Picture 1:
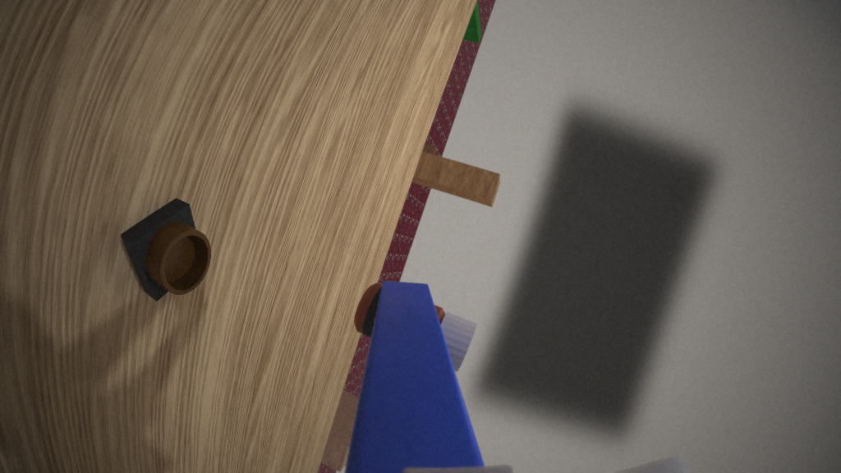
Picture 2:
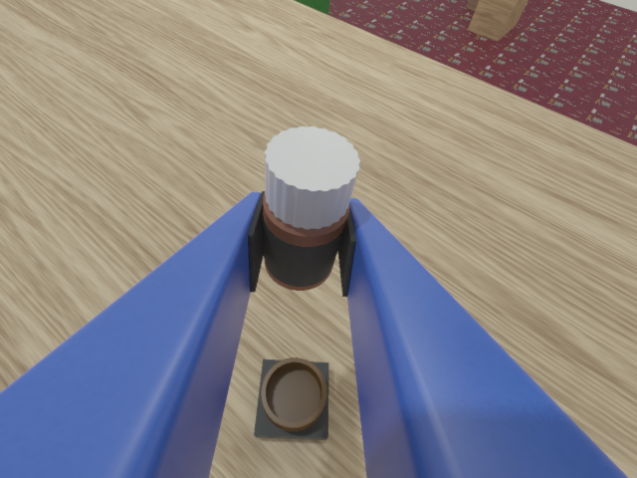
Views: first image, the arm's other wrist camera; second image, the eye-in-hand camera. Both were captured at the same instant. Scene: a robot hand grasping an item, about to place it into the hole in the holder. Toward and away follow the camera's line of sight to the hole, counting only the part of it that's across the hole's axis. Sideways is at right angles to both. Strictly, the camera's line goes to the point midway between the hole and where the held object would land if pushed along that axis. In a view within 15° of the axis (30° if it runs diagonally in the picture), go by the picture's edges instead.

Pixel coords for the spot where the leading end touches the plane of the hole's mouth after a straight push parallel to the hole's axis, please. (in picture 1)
(217, 238)
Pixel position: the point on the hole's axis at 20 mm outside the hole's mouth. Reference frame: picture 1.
(215, 280)
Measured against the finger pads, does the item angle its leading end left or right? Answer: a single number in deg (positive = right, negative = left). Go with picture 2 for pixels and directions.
-3
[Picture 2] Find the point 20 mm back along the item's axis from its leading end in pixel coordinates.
(304, 222)
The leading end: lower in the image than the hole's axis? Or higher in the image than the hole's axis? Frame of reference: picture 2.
higher
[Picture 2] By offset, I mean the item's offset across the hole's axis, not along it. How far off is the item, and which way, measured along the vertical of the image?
20.4 mm toward the top
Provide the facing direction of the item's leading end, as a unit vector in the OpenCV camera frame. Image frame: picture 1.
[-0.92, -0.34, 0.18]
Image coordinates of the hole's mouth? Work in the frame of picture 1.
(187, 263)
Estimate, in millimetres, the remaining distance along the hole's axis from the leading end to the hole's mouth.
82.2 mm
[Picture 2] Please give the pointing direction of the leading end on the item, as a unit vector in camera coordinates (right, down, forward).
[-0.12, 0.57, 0.81]
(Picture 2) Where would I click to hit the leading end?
(298, 263)
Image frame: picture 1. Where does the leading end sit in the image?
(364, 305)
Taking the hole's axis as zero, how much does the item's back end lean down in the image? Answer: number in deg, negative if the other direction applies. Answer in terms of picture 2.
-1
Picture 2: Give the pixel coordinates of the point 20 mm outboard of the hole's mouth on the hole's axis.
(294, 380)
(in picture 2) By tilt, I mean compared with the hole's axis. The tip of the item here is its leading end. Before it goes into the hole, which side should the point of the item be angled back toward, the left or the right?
It should be angled back toward the right.
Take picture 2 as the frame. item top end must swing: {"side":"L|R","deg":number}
{"side":"L","deg":3}
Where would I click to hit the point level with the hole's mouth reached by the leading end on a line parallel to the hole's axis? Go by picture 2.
(294, 347)
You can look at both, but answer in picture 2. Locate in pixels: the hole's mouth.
(294, 390)
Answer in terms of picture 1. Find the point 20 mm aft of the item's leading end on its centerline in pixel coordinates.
(411, 325)
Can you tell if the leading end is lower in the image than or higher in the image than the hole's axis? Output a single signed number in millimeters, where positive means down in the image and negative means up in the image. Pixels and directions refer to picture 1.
-17.2
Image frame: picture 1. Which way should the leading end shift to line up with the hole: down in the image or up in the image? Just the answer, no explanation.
down
